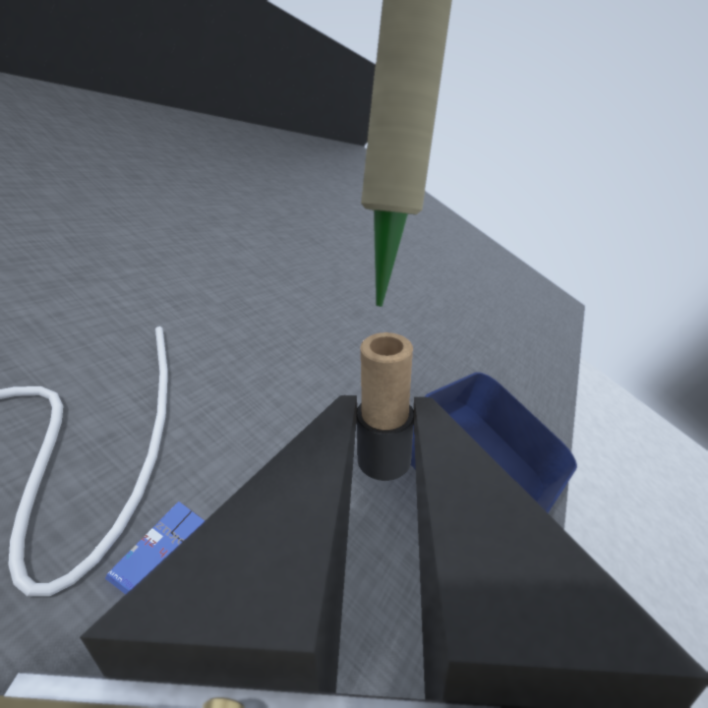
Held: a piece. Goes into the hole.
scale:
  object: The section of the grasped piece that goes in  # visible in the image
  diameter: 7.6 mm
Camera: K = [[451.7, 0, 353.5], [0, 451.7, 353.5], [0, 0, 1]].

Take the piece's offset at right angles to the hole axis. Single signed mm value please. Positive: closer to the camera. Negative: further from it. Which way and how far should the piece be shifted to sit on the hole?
2
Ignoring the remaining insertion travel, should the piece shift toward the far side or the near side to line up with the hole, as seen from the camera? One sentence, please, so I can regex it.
It should shift toward the near side.
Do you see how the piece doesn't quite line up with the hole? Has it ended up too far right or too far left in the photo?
It's ended up too far left.
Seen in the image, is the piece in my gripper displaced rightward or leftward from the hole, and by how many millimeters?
Leftward, 2 mm
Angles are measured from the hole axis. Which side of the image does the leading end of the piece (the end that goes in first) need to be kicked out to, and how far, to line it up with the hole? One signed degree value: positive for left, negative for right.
-6°
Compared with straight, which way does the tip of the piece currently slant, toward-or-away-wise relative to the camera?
Toward the camera
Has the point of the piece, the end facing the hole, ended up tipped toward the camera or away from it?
Toward the camera
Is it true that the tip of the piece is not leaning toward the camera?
No
